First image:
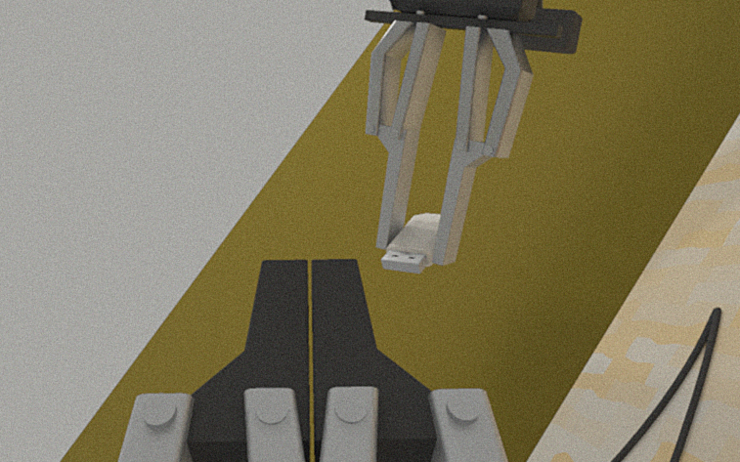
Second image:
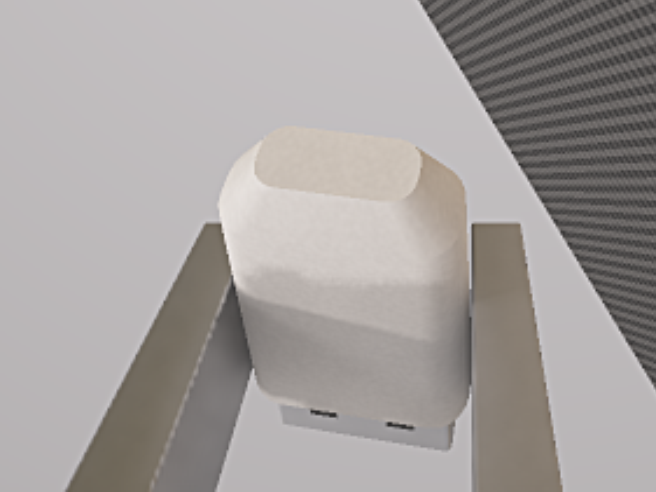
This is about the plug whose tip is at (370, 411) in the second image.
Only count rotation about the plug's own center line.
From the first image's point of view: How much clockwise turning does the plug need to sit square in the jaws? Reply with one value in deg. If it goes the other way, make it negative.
9

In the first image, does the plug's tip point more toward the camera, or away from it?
Toward

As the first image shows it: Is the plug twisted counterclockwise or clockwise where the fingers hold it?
Counterclockwise

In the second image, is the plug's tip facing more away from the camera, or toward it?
Away

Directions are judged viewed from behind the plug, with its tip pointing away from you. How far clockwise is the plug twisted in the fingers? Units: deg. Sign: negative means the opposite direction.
9
